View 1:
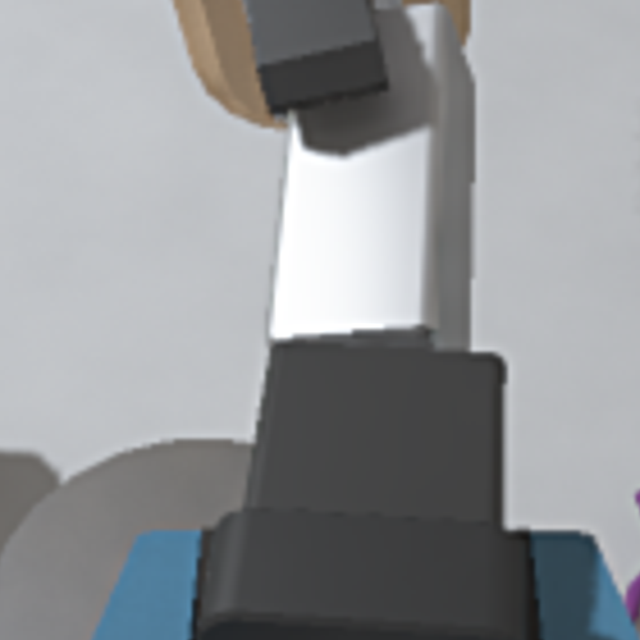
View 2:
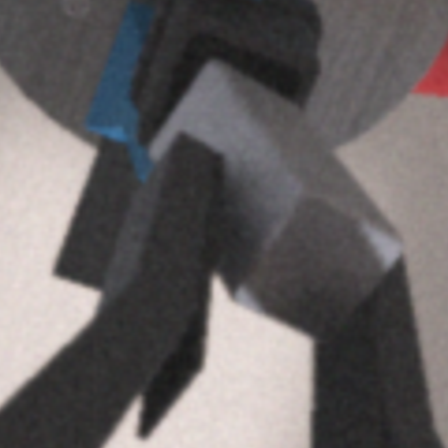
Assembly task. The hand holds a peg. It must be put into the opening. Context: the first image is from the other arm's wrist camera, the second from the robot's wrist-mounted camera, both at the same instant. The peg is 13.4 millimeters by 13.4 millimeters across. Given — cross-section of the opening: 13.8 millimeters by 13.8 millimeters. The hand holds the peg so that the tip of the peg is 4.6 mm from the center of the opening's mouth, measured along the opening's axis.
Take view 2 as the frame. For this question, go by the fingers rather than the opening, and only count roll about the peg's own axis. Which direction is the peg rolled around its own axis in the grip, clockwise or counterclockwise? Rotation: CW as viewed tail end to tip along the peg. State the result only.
Clockwise
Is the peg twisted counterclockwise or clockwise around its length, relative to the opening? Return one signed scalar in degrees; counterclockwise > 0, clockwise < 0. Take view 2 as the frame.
-14
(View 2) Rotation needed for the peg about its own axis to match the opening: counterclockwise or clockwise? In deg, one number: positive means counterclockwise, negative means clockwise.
14
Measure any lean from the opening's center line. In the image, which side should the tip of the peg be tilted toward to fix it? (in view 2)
Right
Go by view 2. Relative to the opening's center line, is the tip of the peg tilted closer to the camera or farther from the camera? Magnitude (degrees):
8° closer
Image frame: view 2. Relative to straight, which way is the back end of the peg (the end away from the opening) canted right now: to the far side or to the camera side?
Far side
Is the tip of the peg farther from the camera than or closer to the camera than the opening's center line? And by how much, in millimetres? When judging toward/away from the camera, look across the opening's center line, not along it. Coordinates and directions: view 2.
2 mm farther
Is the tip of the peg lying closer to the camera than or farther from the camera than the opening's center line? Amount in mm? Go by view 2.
2 mm farther
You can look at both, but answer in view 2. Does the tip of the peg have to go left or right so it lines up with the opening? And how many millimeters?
1 mm right
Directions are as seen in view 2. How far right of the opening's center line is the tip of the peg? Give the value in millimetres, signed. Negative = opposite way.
-1
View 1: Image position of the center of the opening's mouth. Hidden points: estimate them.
(386, 425)
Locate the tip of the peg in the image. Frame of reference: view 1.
(368, 377)
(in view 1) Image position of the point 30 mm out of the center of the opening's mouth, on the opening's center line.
(409, 172)
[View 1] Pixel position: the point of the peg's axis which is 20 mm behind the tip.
(382, 161)
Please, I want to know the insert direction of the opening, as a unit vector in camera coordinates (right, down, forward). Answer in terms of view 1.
[-0.08, 0.57, -0.82]
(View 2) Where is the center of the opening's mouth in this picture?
(227, 104)
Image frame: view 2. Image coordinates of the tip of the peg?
(224, 130)
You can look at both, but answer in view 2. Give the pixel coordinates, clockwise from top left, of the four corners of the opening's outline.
(192, 27), (306, 71), (261, 176), (150, 136)
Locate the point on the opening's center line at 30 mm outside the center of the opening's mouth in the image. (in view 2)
(232, 199)
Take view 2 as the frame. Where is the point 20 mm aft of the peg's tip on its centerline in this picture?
(281, 214)
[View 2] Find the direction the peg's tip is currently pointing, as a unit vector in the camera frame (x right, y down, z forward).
[-0.34, -0.50, 0.80]
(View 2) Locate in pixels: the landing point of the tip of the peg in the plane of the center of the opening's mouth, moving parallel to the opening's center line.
(223, 117)
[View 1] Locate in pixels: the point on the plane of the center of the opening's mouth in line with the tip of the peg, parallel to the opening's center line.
(364, 422)
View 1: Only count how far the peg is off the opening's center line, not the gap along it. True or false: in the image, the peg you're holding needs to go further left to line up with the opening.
False
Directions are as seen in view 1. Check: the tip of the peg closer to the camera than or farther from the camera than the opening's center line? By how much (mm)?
0 mm
